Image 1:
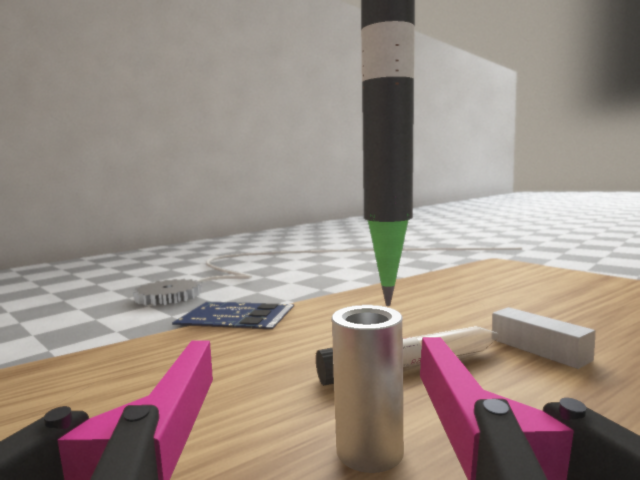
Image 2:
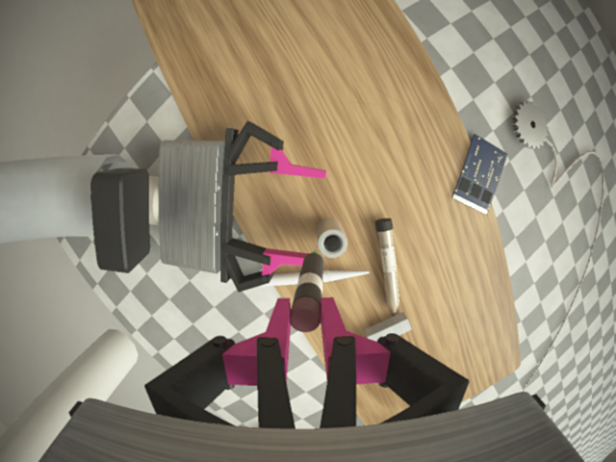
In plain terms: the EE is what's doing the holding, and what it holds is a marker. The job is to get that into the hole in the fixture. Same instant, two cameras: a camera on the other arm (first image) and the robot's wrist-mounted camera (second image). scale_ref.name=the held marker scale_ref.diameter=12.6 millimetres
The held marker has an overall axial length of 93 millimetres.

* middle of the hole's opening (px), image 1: (366, 315)
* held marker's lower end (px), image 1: (388, 305)
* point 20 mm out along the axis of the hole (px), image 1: (365, 250)
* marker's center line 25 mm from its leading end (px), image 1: (387, 214)
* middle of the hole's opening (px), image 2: (332, 243)
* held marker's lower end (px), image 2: (315, 251)
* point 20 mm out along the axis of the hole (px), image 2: (334, 252)
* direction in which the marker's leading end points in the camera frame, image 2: [0.07, -0.23, 0.97]
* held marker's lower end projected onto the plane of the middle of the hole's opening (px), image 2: (314, 248)
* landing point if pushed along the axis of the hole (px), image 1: (388, 329)
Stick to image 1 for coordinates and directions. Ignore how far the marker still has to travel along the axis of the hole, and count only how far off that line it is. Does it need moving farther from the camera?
Yes.
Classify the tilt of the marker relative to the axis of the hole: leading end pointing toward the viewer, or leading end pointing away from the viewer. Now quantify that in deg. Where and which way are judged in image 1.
3° away
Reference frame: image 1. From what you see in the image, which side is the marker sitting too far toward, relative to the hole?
The right
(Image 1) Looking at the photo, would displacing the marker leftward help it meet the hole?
Yes
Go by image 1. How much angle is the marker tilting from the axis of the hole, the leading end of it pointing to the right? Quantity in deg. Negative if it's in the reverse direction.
-1
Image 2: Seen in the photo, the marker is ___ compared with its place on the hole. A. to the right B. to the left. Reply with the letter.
B
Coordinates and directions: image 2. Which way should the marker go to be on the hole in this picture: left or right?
right
